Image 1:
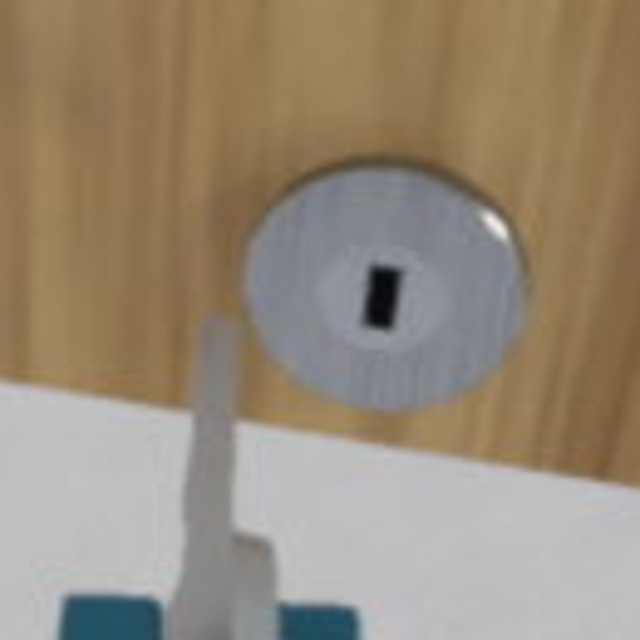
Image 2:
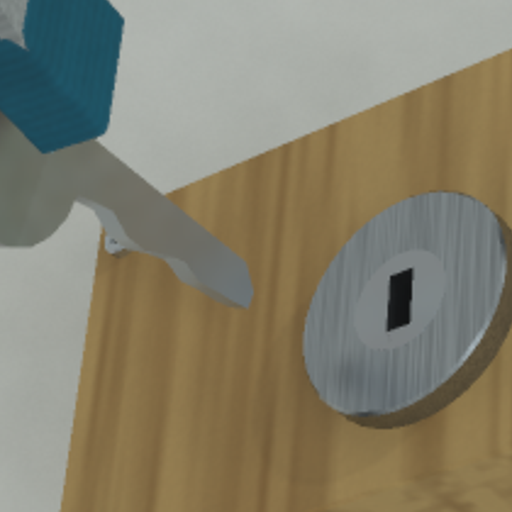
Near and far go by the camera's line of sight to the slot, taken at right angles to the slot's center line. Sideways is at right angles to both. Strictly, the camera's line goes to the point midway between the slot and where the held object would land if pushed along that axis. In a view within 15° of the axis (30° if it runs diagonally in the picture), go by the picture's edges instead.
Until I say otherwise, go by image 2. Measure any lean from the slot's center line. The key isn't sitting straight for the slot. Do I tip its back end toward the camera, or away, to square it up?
Away

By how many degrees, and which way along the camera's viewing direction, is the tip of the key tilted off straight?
12° away from the camera

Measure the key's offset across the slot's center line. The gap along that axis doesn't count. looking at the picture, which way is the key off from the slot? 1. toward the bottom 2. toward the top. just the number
1

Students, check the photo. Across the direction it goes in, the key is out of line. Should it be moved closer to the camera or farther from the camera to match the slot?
Closer

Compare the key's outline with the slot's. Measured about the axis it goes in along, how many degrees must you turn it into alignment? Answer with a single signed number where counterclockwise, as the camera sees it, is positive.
+18 degrees

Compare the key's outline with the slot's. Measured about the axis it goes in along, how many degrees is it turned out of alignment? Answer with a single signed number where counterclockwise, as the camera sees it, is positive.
-18 degrees

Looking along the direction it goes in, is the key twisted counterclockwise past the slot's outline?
No.
